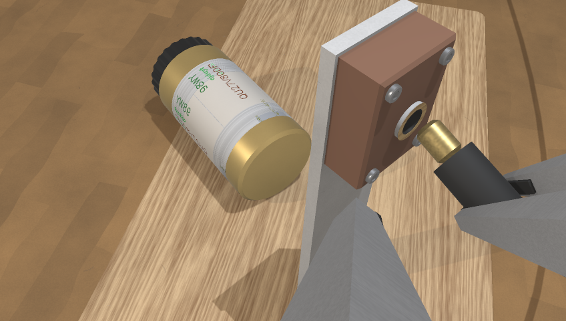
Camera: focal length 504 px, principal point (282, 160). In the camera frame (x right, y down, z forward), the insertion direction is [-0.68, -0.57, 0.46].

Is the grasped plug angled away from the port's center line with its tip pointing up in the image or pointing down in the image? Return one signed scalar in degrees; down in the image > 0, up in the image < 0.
-15
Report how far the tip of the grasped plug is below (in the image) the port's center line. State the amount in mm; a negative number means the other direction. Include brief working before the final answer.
Tip at (425, 126), port at (412, 121)
Gap along the axis ≈ 4.5 mm
Pushed straight in, it lands at (415, 119)
Its miss has a component of 3.7 px up in the image
Scale that way ≈ 2.89 px/mm
Offset = 3.7 / 2.89 = 1.3 mm
Answer: -1.3
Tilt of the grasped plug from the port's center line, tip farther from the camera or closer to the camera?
Closer
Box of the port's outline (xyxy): [402, 109, 422, 134]
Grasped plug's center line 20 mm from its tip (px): (464, 170)
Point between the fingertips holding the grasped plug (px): (480, 201)
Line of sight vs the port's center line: 71°
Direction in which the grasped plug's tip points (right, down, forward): [-0.60, -0.77, 0.23]
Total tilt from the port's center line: 18°
